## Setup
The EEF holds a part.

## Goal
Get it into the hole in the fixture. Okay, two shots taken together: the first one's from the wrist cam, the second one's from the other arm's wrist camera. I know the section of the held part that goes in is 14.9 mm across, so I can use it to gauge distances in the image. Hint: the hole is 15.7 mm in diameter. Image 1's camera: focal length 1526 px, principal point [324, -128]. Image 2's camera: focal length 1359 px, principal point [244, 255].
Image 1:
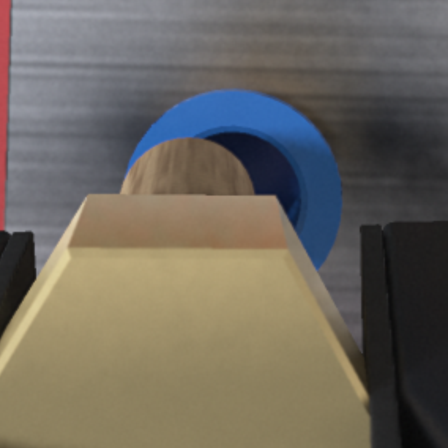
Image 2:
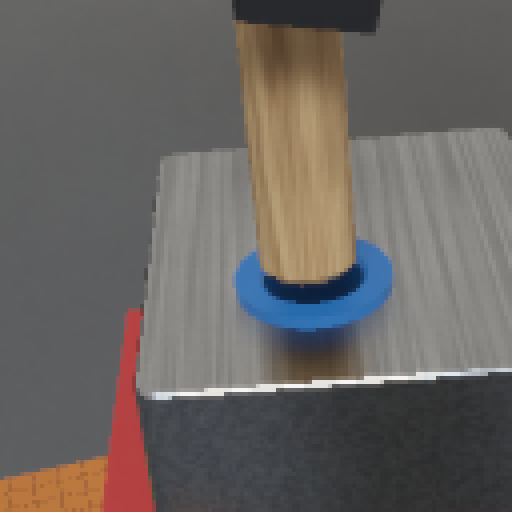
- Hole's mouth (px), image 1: [232, 201]
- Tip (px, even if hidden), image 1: [187, 202]
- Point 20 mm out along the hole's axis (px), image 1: [219, 242]
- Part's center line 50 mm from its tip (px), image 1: [179, 330]
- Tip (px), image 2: [308, 267]
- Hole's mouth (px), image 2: [313, 273]
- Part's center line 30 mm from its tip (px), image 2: [292, 80]
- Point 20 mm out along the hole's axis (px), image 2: [304, 160]
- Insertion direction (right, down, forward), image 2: [0.09, 0.85, 0.51]
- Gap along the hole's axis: 4.2 mm
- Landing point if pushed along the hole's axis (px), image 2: [310, 289]
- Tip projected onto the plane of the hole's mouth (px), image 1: [190, 195]

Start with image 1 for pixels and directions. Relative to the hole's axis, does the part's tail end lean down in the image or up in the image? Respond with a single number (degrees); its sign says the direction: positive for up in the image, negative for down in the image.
0.2

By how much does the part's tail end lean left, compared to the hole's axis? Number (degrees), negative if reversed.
-4.7

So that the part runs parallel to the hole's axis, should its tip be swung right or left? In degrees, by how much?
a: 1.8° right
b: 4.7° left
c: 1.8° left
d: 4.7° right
d

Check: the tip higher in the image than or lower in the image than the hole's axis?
Higher

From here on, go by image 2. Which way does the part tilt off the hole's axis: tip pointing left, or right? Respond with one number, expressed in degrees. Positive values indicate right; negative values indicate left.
0.3

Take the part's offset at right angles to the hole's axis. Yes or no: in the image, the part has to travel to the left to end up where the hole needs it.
No

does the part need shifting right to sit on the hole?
yes
